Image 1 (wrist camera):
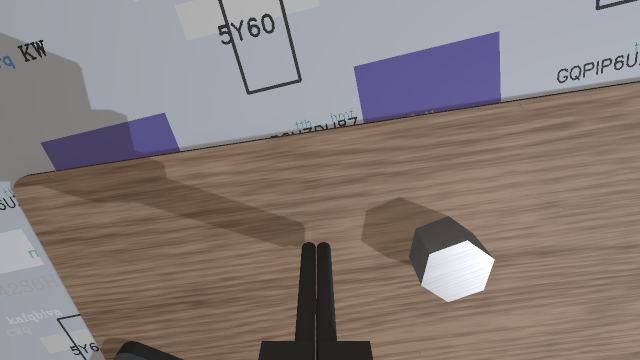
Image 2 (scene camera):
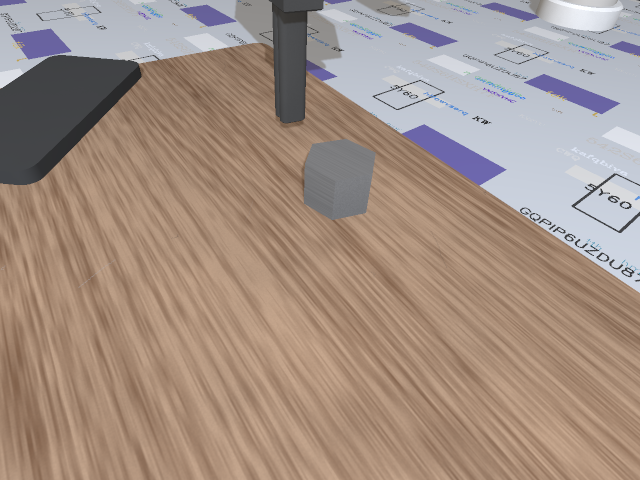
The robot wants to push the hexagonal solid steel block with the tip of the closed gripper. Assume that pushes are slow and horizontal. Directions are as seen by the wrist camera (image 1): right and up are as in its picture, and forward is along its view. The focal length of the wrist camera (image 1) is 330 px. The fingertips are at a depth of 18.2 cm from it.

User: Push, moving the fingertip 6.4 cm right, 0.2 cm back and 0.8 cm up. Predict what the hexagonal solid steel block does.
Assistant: It slides, and turns clockwise by about 15° (seen from above).

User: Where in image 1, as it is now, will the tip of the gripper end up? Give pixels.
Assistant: [434, 241]

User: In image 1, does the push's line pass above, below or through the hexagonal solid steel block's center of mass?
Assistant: Above it
